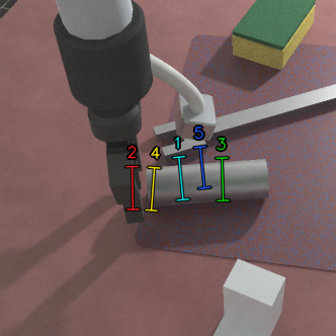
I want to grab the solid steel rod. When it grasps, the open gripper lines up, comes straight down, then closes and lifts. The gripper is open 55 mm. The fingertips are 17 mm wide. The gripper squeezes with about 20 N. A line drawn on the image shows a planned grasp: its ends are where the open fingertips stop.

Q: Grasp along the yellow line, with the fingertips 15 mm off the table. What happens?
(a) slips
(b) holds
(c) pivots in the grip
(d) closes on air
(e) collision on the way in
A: c
